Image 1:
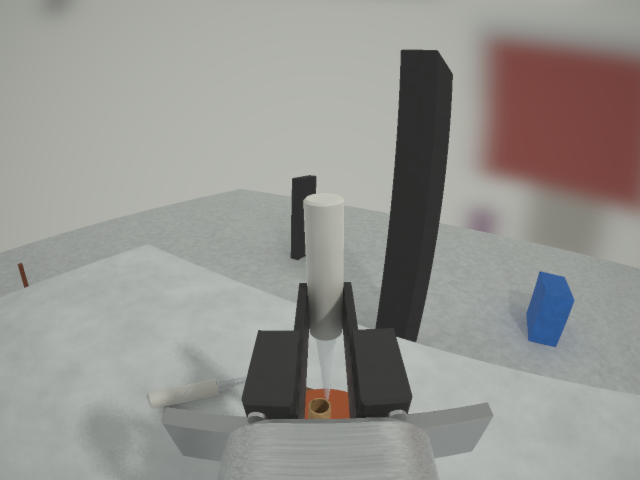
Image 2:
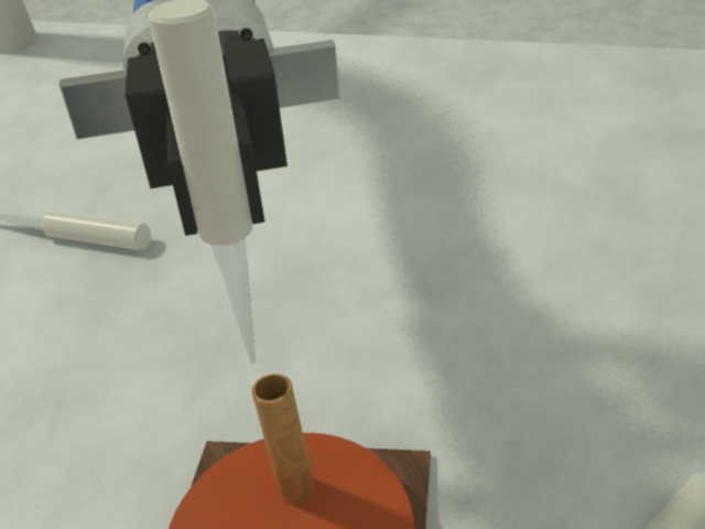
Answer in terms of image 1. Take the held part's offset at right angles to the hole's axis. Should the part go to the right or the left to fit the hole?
It should go to the left.
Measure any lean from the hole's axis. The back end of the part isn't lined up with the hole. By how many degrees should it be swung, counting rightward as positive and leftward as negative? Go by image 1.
+2°
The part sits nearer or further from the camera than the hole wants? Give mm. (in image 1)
Nearer, 2 mm.
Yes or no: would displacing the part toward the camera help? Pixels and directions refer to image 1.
No
